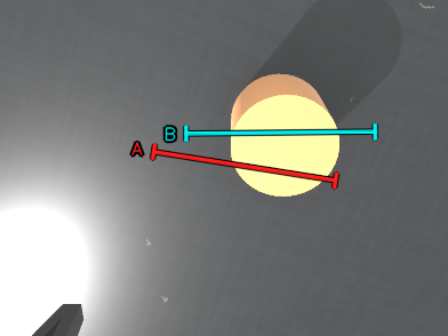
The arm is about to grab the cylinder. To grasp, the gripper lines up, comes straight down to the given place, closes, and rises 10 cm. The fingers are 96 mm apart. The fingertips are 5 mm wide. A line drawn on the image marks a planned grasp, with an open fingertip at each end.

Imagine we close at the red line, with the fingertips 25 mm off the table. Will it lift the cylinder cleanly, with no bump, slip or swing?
No.
